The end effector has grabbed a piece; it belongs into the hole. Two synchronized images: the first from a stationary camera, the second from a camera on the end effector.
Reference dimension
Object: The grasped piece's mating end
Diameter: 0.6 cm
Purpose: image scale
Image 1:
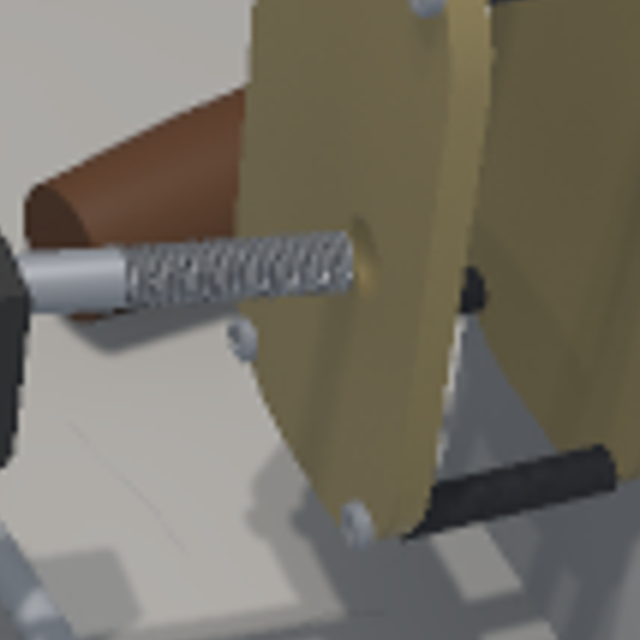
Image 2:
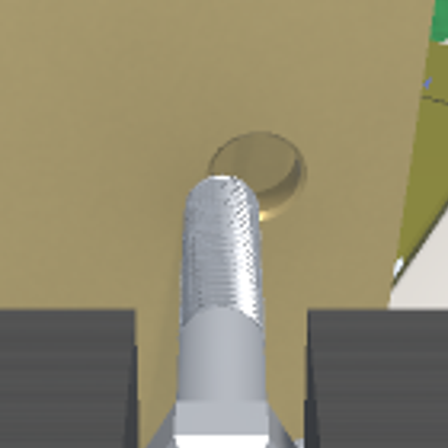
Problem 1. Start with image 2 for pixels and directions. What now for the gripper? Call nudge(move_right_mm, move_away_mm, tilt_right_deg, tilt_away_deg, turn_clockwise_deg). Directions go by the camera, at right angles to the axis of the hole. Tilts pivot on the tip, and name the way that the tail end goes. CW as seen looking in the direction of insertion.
nudge(3.1, -1.9, 3, 7, 0)
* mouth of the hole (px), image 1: (362, 257)
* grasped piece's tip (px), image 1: (343, 262)
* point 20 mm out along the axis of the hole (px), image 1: (157, 300)
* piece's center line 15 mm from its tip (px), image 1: (189, 272)
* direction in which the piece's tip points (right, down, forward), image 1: [0.98, -0.08, 0.20]
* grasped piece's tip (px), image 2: (221, 207)
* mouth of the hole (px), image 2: (256, 177)
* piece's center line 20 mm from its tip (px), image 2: (221, 331)
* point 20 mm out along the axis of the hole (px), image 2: (284, 323)
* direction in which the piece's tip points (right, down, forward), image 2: [0.00, -0.52, 0.86]
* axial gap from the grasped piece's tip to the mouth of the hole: 0.5 mm
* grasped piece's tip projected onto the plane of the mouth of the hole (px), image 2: (221, 204)
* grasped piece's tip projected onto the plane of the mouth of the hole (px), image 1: (348, 260)
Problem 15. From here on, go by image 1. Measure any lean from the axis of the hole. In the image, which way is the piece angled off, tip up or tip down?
Tip down
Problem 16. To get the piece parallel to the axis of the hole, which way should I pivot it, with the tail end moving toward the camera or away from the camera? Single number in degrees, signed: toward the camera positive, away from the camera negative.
0
